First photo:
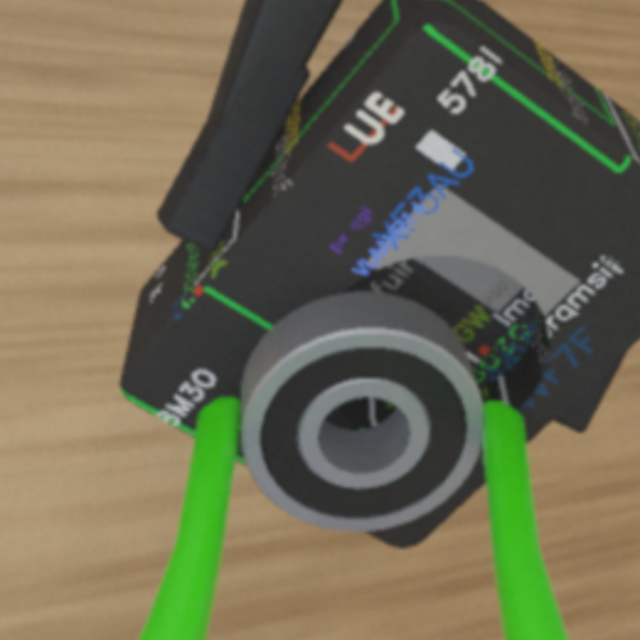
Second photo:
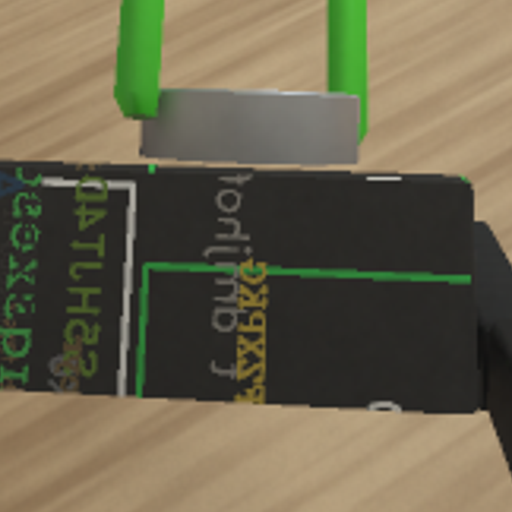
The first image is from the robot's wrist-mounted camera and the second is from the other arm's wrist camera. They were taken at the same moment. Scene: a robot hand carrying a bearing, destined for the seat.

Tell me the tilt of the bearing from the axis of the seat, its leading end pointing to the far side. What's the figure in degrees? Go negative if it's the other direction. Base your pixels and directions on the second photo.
+6
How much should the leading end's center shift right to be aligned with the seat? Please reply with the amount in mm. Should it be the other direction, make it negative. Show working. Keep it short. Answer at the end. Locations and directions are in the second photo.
Leading end at x=248, y=158, seat at x=199, y=181
Gap along the axis ≈ 2.8 mm
Pushed straight in, it lands at x=248, y=185
Its miss has a component of 49.2 px right
Scale that way ≈ 9.65 px/mm
Offset = 49.2 / 9.65 = 5.1 mm
Final answer: -5.1
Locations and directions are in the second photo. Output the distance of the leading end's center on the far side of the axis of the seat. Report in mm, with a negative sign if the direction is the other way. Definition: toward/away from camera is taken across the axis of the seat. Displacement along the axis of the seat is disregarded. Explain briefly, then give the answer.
The second photo: leading end at x=248, y=158, seat at x=199, y=181
The first photo: leading end at x=357, y=393, seat at x=433, y=354
Let g be the gap along the axis, d the offset away from the second photo's camera, and s the offset to the right in the second photo
s ≈ 5.1 mm
In the second photo it looks 2.5 mm out along the axis: 1.0 g - 0.04 d = 2.5
In the first photo it looks -8.1 mm across the axis (right is positive): -0.65 d - 0.76 s = -8.1
Solving: g = 2.8 mm, d = 6.5 mm
Final answer: +6.5
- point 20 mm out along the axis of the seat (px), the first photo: x=452, y=493
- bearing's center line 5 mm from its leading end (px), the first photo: x=362, y=423
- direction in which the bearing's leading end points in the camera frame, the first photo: [-0.10, -0.40, 0.91]
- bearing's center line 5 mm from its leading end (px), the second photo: x=250, y=111
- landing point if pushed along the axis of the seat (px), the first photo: x=357, y=376
